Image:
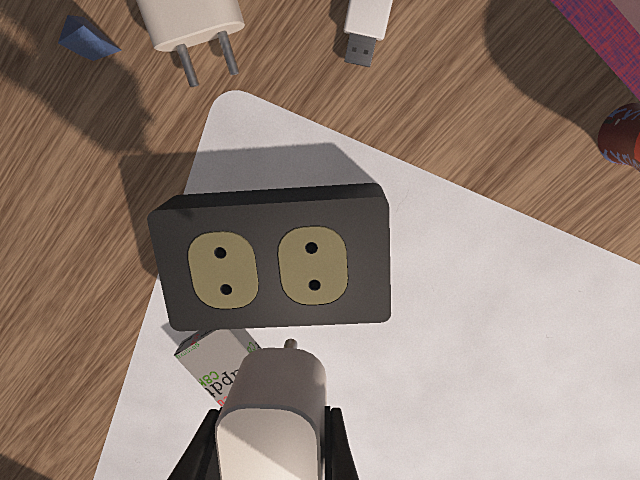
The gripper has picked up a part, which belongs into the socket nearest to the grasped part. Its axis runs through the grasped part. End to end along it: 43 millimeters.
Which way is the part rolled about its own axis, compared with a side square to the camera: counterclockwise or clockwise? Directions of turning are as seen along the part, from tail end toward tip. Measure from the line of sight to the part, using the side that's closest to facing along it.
counterclockwise

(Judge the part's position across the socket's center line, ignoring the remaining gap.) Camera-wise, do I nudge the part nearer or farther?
nearer

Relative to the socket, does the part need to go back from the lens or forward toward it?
Forward toward the lens, 9.9 mm.

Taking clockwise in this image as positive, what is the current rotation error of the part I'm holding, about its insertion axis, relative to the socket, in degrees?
+3°

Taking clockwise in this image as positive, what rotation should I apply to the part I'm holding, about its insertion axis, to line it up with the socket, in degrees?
-3°

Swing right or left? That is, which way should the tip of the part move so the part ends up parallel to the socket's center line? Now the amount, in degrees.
left, 2°

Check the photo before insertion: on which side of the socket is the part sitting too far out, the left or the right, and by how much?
The left, 2.2 mm

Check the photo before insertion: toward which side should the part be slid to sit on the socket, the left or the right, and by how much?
The right, 2.2 mm
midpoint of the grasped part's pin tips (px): (292, 367)
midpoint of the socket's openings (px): (313, 266)
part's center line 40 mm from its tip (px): (271, 461)
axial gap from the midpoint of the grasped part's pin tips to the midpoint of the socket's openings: 64.9 mm
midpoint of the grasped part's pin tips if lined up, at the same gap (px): (302, 343)
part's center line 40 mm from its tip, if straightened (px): (277, 463)
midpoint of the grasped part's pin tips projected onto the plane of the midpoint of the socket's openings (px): (305, 285)
